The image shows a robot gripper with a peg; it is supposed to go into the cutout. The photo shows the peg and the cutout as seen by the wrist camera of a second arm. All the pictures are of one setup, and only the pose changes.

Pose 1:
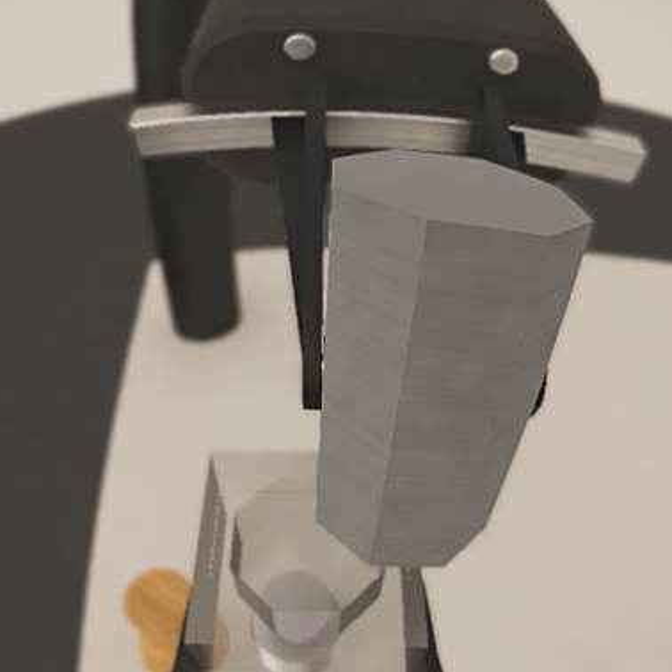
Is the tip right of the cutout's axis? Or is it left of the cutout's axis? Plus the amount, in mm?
Right, 14 mm
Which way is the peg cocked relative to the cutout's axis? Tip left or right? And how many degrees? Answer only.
Left, 1.4°

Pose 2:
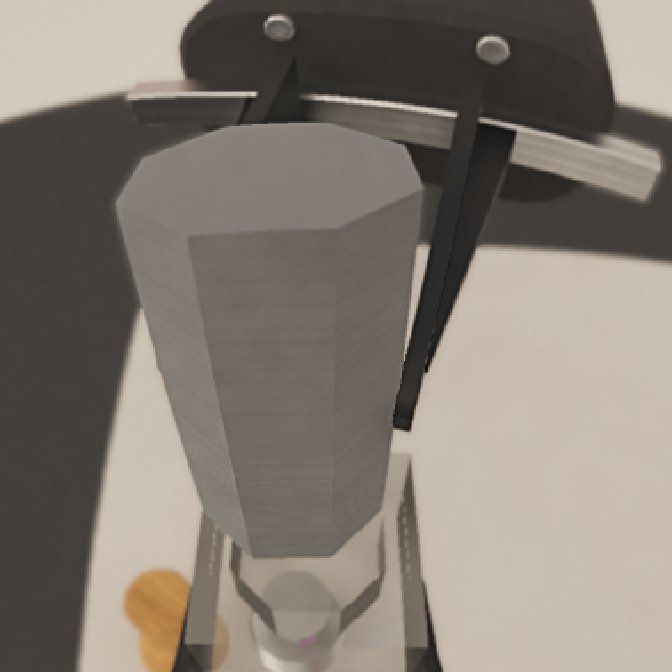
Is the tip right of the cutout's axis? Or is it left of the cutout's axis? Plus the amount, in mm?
Left, 2 mm
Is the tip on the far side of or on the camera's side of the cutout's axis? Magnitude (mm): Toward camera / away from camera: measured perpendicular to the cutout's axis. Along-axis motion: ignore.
Far side, 1 mm
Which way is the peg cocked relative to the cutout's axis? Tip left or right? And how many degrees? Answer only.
Right, 0.4°

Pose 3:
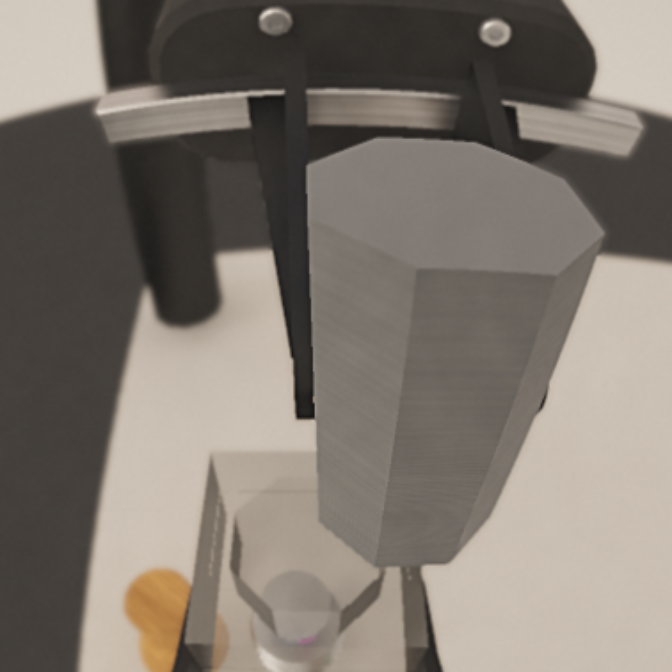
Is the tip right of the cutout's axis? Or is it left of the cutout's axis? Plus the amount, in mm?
Right, 14 mm
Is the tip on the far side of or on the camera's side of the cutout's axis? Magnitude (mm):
Far side, 2 mm
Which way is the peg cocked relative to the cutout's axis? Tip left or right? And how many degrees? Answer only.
Right, 0.8°

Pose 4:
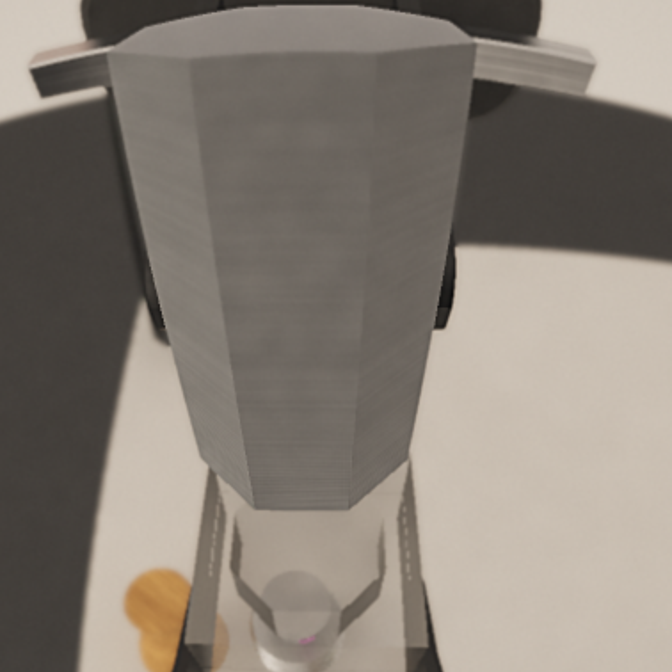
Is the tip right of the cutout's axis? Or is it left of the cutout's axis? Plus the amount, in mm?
0 mm
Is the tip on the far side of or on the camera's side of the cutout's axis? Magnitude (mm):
0 mm
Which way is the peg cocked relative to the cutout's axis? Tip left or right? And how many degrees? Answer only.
0.0°

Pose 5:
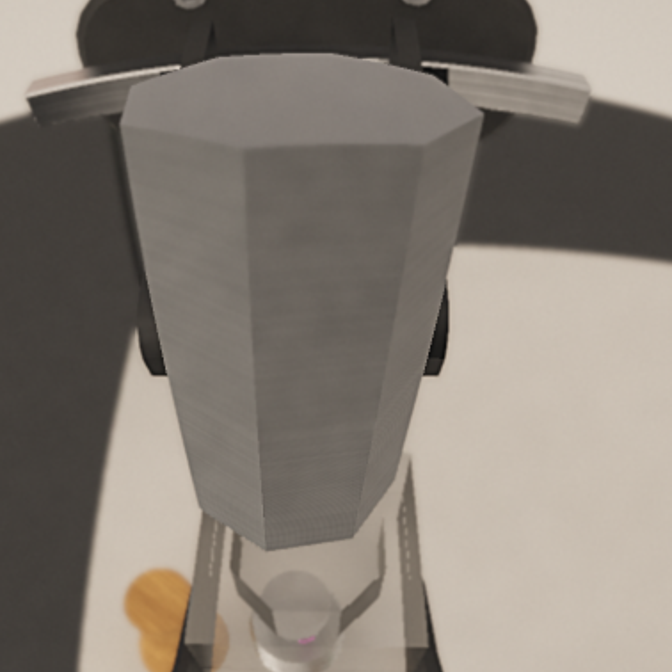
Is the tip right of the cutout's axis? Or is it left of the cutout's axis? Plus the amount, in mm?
Left, 2 mm
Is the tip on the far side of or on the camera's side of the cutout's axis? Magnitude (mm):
Camera's side, 2 mm
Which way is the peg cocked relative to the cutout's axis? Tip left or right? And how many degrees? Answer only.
Left, 2.6°

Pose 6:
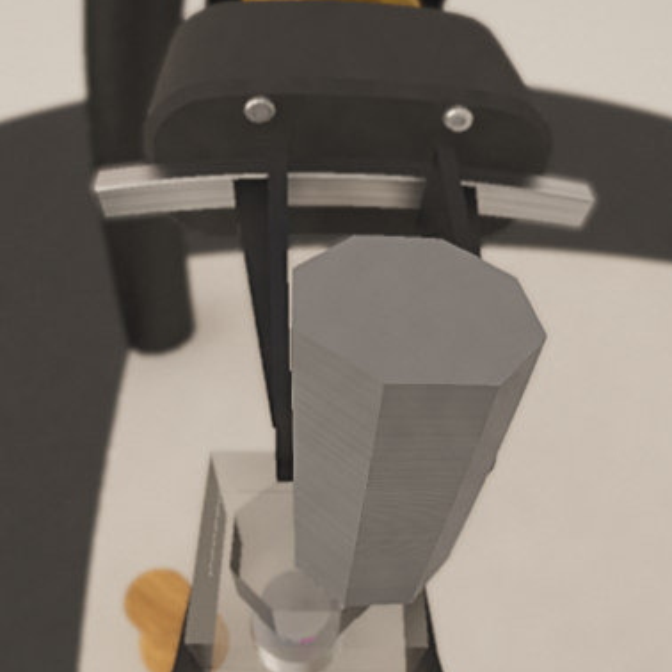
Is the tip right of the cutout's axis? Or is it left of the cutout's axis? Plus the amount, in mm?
Right, 10 mm
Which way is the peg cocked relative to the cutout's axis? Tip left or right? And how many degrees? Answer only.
Left, 2.0°

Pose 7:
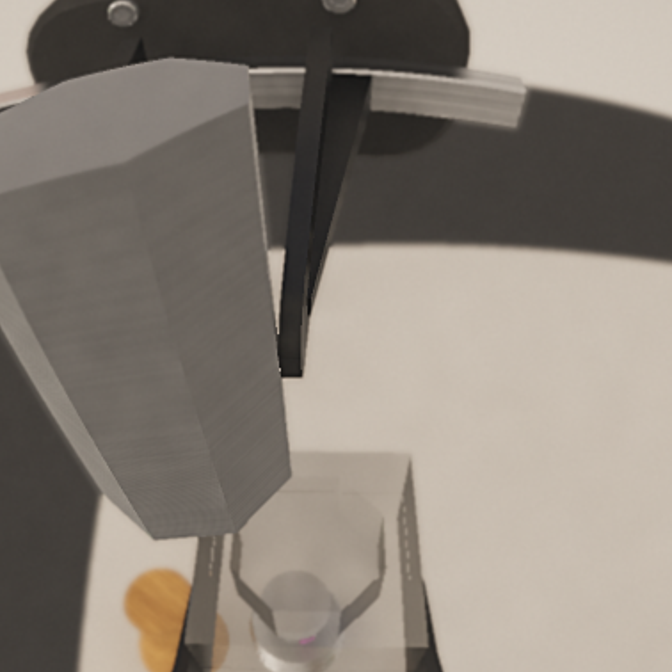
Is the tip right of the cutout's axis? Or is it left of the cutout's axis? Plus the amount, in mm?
Left, 14 mm
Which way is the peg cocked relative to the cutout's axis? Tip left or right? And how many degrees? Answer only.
Right, 2.1°

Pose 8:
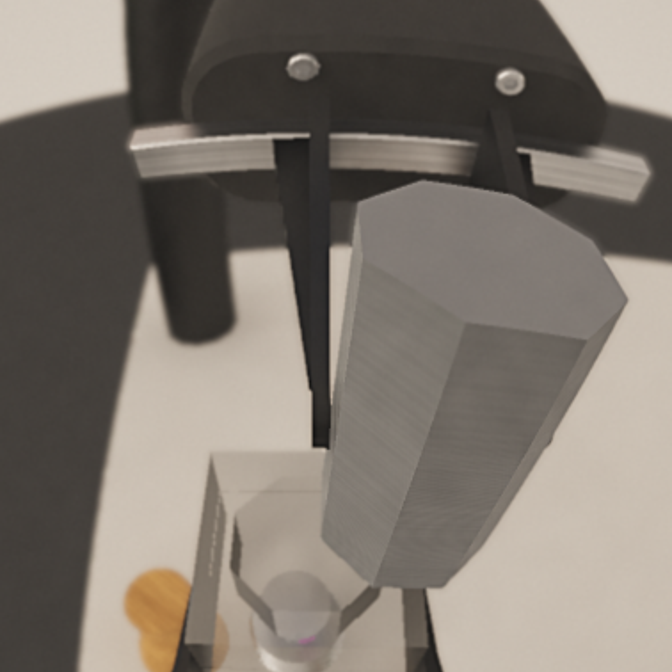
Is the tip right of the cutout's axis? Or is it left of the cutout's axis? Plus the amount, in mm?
Right, 15 mm
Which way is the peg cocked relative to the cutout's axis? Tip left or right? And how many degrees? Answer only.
Left, 4.2°
